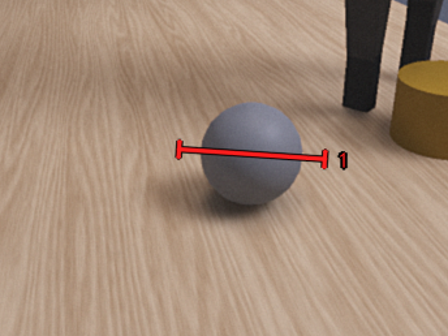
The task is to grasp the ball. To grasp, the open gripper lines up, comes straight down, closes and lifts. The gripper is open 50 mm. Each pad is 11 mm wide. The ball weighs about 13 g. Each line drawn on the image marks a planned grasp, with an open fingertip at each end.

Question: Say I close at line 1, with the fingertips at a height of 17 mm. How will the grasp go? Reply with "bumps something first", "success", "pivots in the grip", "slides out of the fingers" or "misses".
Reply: success
